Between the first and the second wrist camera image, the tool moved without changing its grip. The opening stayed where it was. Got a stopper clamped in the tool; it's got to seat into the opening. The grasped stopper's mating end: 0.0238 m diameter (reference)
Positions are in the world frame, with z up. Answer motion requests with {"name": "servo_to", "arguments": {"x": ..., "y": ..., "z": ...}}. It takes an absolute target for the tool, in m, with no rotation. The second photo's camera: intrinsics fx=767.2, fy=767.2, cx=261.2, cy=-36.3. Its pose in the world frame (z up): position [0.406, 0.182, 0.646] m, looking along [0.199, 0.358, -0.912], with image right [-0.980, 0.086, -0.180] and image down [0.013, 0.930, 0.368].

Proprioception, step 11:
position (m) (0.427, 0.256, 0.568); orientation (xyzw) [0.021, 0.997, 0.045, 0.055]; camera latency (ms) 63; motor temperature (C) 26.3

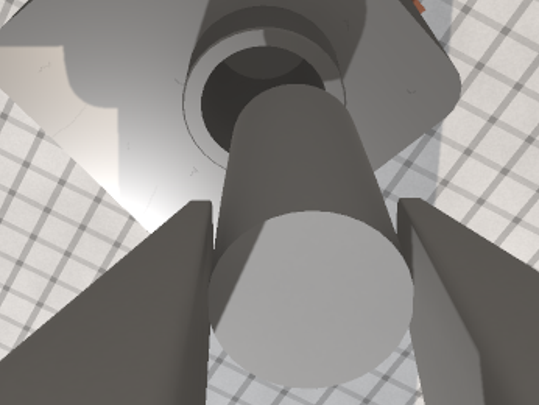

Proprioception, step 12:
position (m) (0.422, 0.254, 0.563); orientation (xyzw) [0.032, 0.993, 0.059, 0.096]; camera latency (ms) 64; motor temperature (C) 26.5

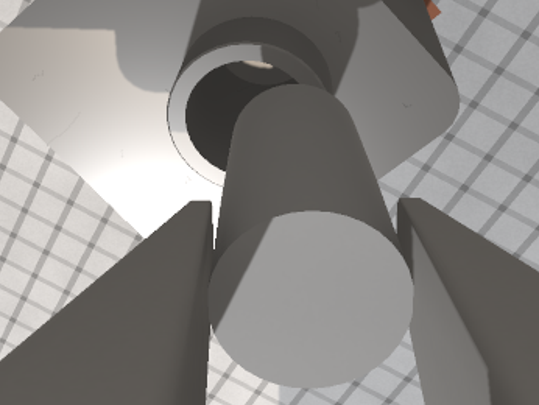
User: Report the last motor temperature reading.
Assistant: 26.5 C
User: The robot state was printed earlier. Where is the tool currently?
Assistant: (0.422, 0.254, 0.563)
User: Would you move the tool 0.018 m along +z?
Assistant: {"name": "servo_to", "arguments": {"x": 0.422, "y": 0.254, "z": 0.581}}
